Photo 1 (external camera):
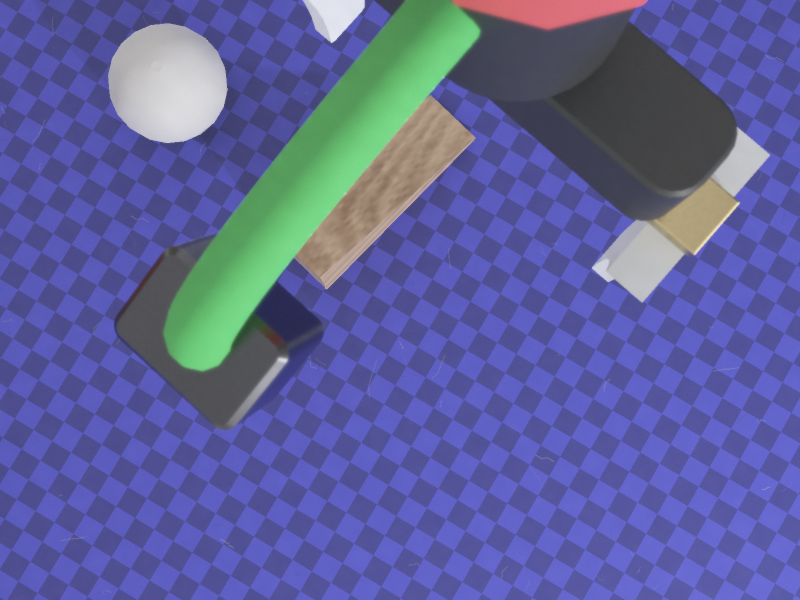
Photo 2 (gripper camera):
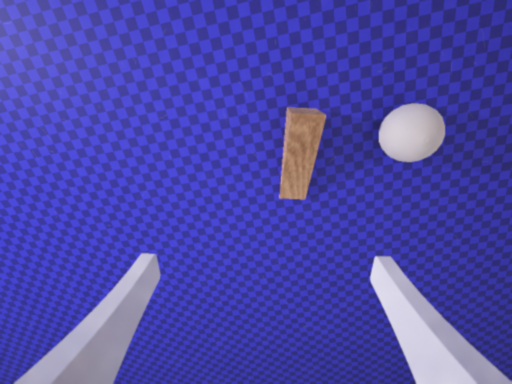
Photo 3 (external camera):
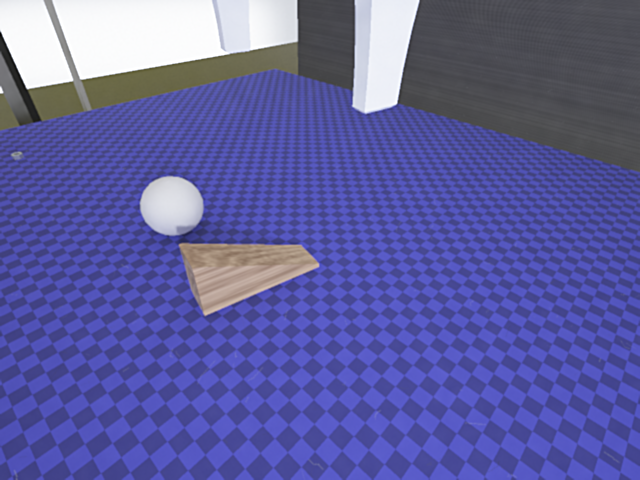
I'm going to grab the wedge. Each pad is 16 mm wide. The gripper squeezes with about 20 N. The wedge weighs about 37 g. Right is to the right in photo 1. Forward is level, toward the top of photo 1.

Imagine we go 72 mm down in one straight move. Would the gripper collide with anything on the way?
No
